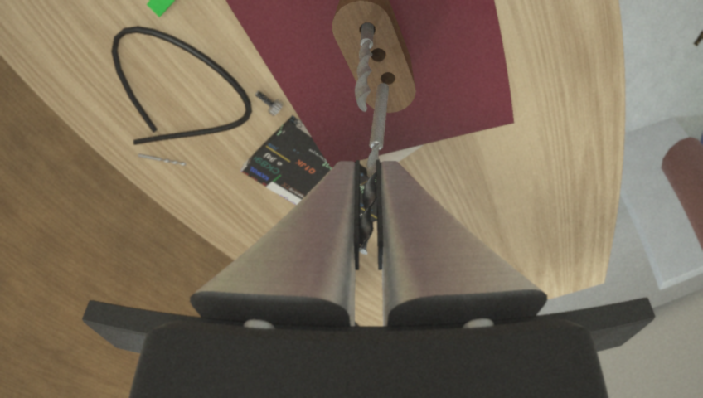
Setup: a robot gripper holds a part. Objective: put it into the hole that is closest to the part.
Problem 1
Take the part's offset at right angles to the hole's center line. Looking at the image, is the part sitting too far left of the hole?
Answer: Yes
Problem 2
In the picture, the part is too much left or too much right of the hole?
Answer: Too much left
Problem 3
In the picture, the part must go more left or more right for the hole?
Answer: More right
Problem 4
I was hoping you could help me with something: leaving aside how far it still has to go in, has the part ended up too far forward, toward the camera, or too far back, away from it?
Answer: forward
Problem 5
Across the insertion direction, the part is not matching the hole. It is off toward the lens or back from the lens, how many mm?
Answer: Toward the lens, 1.6 mm.
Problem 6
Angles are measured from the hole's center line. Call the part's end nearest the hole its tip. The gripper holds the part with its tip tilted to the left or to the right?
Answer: The tip is tilted to the right.
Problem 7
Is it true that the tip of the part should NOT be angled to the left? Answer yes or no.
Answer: no
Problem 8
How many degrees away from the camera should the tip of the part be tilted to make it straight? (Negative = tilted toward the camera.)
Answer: 9°
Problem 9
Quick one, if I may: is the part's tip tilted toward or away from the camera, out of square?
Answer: Toward
